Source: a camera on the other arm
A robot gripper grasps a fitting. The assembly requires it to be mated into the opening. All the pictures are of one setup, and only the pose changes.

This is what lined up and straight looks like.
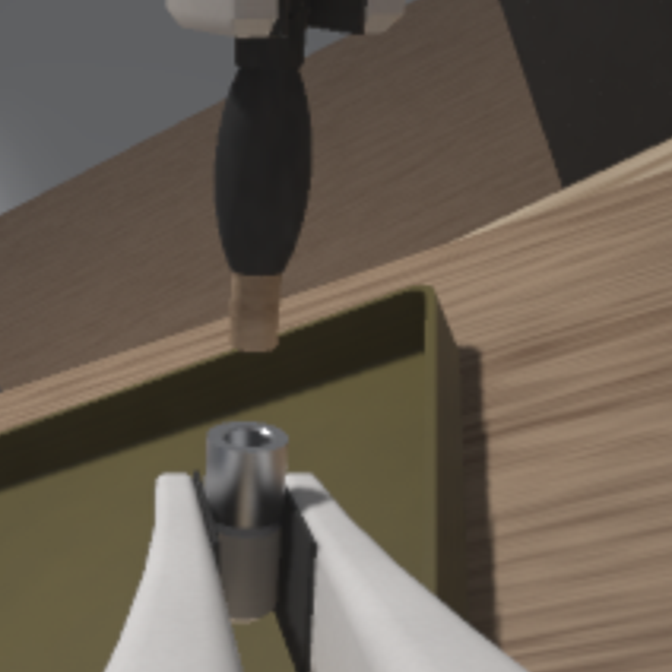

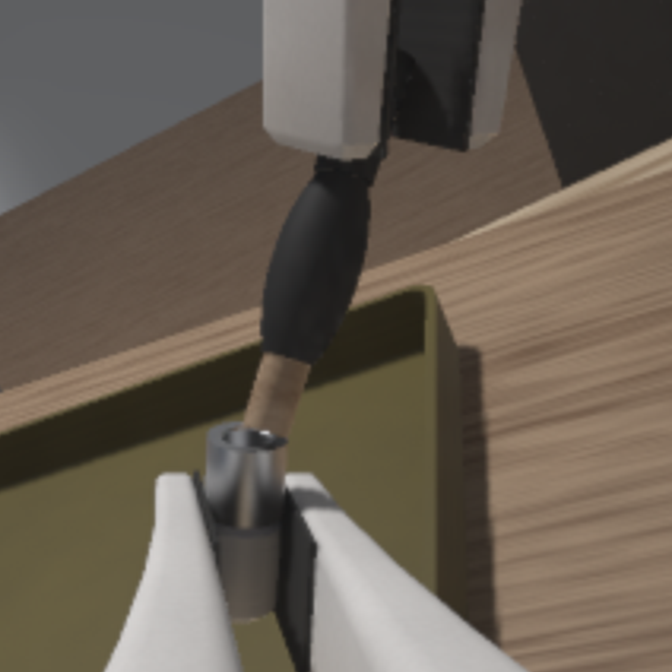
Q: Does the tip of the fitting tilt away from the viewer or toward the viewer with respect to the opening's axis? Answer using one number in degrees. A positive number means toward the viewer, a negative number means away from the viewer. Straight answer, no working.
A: +22

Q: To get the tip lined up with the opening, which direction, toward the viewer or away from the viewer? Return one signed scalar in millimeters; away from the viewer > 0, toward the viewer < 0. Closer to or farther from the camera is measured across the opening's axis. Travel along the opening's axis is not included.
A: +1.5

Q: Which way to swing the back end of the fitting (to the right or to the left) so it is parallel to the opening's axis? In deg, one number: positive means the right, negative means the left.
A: -14

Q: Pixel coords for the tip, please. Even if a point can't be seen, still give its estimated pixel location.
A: (264, 432)

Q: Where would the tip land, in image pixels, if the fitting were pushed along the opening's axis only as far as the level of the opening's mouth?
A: (264, 442)

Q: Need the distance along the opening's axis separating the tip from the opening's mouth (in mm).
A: 1.3

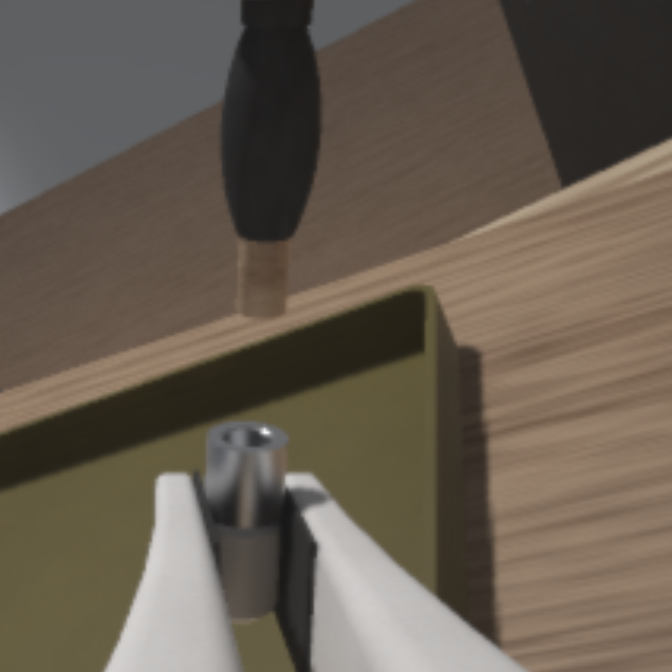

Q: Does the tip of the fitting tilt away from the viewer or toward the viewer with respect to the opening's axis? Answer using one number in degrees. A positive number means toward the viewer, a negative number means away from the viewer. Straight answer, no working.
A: -3

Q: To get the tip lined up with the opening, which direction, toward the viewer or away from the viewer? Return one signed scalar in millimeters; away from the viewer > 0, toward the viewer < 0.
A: +1.0

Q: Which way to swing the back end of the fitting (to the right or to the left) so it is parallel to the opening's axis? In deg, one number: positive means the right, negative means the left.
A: 0

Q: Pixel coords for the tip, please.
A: (261, 311)

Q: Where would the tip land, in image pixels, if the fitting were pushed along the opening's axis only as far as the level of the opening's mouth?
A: (253, 440)

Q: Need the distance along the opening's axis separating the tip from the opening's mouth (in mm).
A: 16.0

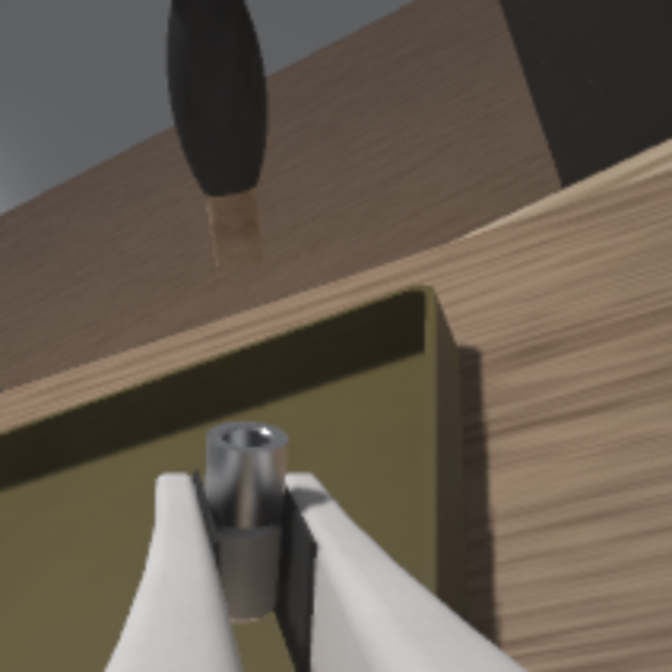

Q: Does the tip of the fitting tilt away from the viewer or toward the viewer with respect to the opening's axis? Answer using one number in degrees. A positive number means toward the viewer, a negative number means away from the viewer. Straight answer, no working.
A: -4

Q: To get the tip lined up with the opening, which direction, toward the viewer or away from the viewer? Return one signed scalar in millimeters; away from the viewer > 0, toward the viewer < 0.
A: -4.3

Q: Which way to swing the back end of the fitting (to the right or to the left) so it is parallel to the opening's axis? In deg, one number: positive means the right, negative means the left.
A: +10

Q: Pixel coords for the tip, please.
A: (240, 262)

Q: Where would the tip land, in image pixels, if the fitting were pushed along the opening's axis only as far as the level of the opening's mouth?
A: (231, 422)

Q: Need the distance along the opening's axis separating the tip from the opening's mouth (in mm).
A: 20.1

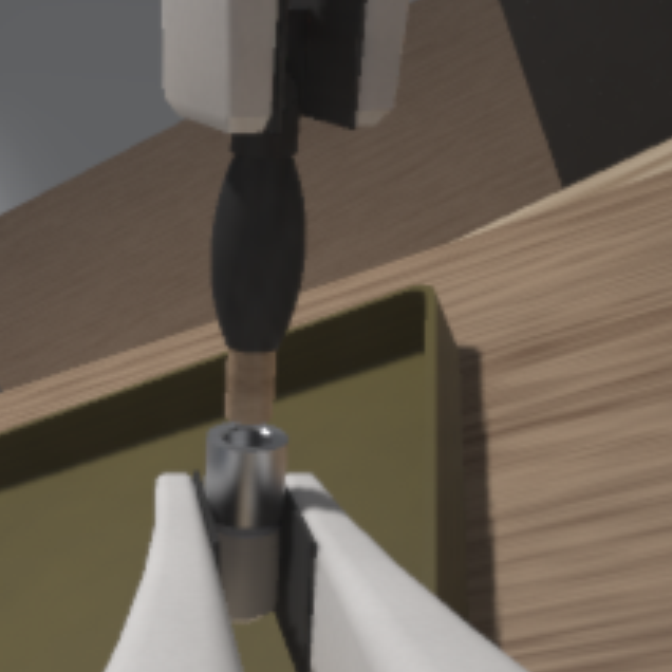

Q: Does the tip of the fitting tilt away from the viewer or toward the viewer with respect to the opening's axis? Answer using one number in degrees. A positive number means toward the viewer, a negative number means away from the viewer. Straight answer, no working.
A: 0

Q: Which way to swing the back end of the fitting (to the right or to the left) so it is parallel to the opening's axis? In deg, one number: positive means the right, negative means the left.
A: 0

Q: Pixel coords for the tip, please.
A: (248, 416)

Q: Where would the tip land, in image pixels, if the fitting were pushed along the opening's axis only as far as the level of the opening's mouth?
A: (247, 436)

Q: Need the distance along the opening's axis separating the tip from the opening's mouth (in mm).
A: 2.6

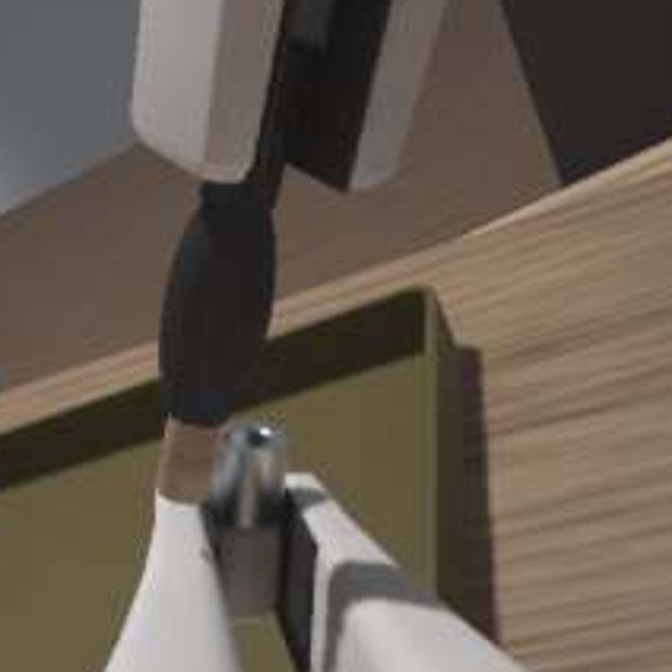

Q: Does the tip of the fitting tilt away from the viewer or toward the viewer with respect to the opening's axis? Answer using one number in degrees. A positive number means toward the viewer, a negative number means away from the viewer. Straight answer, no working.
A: -1

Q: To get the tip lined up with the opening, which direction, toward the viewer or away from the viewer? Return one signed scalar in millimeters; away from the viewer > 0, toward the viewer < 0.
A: +21.6

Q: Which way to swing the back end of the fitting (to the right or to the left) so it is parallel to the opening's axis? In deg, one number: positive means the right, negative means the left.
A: -8

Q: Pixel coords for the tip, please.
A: (182, 492)

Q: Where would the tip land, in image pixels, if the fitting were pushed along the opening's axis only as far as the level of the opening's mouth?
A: (181, 512)

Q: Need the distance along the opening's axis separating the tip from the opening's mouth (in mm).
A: 2.3

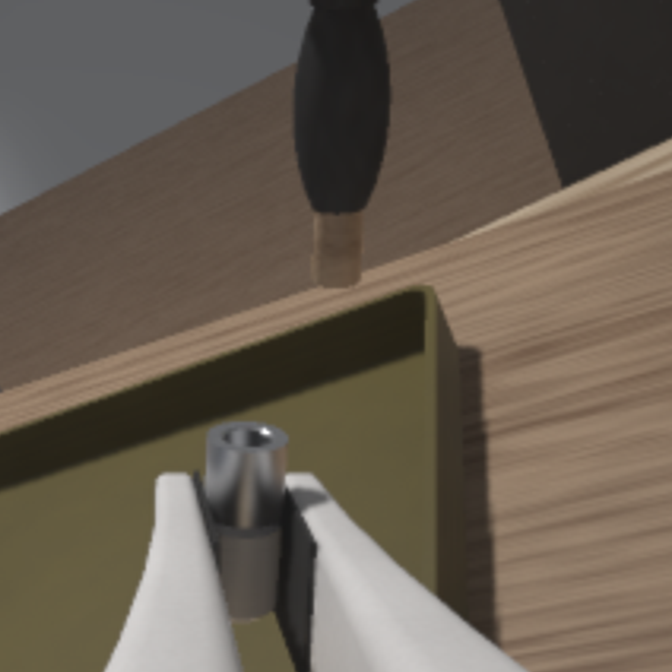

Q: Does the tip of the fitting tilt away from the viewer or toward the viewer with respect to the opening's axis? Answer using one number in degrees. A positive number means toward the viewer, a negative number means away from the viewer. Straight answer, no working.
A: -4

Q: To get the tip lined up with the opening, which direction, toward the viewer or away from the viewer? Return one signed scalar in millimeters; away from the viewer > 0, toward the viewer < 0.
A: -7.2

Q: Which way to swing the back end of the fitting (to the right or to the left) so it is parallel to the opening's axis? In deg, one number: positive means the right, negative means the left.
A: +3

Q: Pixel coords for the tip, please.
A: (336, 281)

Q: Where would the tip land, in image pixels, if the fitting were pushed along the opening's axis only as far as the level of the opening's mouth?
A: (324, 419)

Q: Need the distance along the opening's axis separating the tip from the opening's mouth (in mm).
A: 17.6

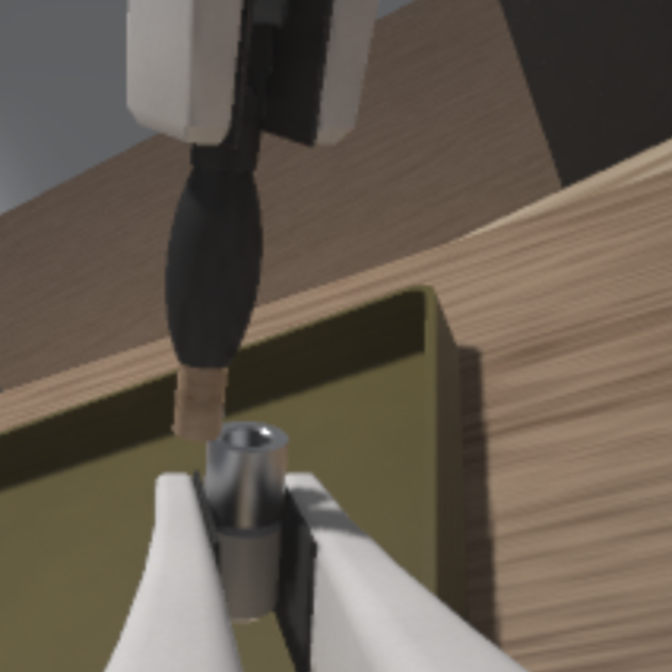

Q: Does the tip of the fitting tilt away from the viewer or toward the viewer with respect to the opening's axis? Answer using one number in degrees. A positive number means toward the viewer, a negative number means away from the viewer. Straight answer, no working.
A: +2

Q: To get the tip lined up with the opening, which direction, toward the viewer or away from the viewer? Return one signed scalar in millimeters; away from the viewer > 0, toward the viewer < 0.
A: +3.4

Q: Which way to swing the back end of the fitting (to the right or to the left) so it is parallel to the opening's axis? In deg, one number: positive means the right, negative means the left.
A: -3

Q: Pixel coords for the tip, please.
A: (196, 433)

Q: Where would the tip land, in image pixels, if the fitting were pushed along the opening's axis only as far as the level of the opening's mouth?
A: (196, 445)

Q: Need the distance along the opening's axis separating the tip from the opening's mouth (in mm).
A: 1.5
